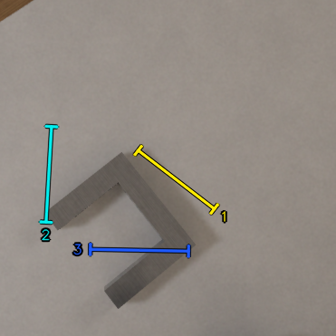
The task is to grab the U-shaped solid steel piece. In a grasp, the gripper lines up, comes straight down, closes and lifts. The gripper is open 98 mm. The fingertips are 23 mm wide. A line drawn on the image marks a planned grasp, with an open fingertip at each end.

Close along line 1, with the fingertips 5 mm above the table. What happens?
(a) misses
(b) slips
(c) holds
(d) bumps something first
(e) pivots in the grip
a
